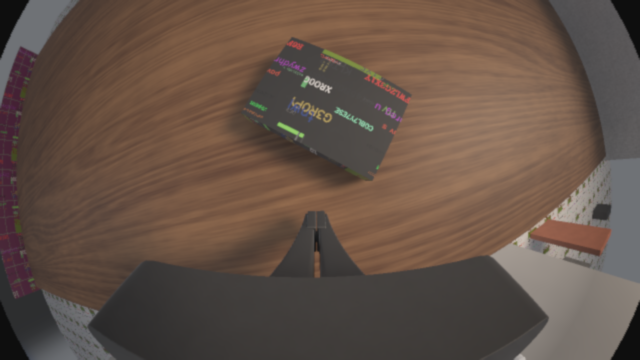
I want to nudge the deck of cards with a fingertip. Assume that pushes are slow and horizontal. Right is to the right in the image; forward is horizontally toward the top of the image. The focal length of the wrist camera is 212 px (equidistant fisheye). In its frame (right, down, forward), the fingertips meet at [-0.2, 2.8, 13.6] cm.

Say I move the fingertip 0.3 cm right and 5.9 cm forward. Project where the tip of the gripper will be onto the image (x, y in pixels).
[320, 131]

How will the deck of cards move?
It slides along with almost no turn.
